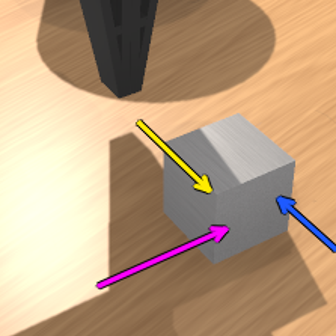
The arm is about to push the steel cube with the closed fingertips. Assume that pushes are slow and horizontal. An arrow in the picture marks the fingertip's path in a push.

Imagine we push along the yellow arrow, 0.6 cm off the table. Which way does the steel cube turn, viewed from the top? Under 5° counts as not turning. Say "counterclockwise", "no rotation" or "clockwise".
no rotation
